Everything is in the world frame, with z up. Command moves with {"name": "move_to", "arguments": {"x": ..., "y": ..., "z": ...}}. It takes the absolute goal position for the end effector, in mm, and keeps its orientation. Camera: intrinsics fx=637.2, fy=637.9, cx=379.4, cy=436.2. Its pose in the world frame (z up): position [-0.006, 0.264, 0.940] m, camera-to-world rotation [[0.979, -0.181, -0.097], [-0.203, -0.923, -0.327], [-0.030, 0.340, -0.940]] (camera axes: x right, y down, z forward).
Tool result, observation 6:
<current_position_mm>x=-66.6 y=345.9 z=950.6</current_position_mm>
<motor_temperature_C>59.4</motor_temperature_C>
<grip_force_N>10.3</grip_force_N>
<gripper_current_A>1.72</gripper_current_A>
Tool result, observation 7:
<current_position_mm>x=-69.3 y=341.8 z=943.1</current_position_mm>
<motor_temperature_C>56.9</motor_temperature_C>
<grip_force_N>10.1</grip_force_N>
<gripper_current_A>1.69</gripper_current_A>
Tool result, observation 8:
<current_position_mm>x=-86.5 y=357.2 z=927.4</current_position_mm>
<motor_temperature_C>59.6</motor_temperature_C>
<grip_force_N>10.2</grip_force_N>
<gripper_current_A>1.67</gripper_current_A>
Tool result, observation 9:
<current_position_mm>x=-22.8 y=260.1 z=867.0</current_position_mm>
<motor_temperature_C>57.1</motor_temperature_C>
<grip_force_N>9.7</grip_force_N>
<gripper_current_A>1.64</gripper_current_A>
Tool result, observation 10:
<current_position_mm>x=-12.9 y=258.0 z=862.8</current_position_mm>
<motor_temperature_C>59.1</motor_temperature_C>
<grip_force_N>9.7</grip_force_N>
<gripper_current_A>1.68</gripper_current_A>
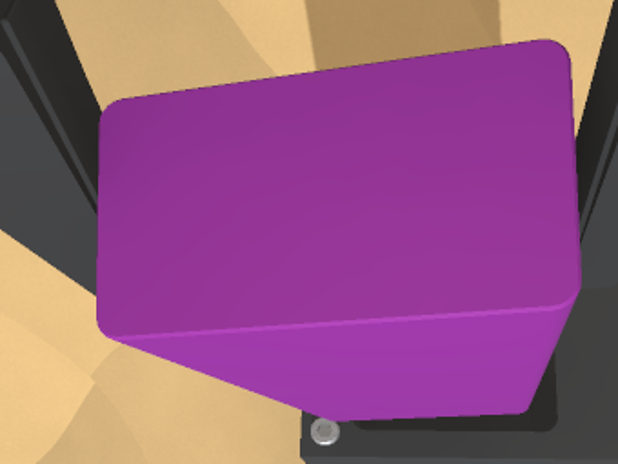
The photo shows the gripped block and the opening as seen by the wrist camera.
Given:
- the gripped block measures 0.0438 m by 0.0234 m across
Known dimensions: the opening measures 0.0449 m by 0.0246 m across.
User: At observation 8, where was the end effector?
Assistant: x=-86.5 y=357.2 z=927.4
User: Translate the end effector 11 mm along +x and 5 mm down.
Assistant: {"name": "move_to", "arguments": {"x": -1.9, "y": 258.0, "z": 857.8}}
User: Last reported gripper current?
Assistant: 1.68 A
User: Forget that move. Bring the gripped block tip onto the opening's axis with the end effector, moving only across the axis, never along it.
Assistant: {"name": "move_to", "arguments": {"x": -5.9, "y": 255.8, "z": 863.2}}
